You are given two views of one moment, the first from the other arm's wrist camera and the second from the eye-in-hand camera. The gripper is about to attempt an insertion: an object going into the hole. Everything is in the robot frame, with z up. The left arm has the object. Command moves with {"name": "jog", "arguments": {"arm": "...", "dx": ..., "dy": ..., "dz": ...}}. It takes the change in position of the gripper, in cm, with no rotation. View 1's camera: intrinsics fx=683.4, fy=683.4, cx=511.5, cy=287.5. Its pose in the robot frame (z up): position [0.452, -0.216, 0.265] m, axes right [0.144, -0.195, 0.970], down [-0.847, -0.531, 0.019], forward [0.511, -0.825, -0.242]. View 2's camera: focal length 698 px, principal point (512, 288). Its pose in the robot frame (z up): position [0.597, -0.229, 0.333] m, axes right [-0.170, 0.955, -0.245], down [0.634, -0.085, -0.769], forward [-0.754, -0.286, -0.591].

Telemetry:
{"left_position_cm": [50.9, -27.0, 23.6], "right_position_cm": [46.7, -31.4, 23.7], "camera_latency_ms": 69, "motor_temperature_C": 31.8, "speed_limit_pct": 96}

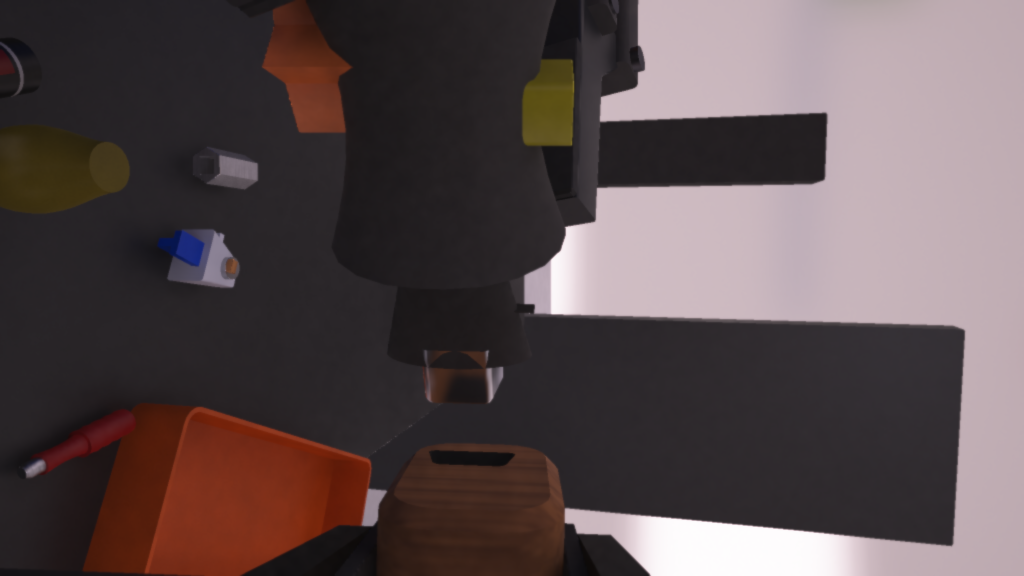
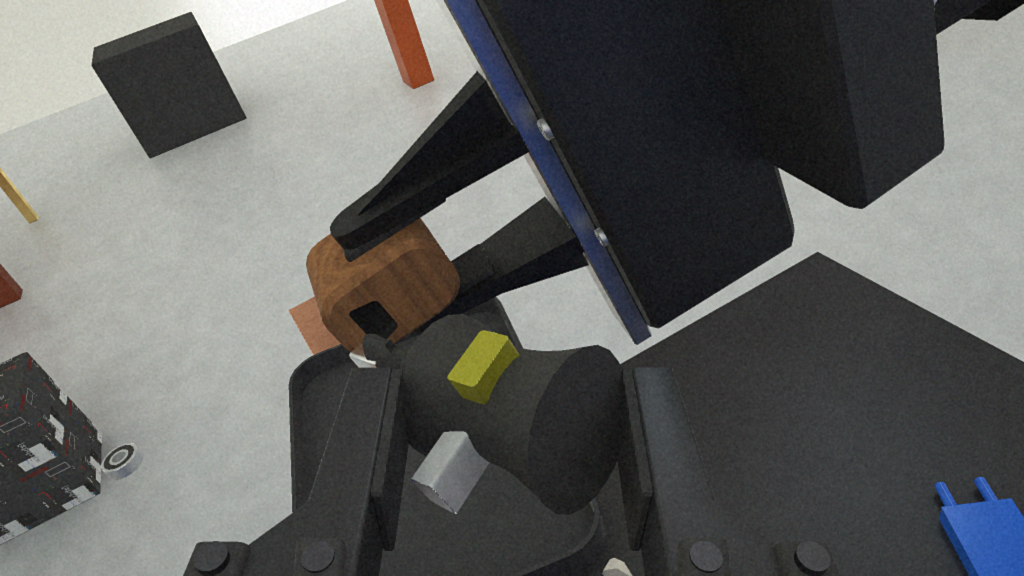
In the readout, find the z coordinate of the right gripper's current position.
23.7 cm

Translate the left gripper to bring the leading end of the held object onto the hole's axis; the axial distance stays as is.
{"name": "jog", "arguments": {"arm": "left", "dx": -0.2, "dy": 0.4, "dz": 0.3}}
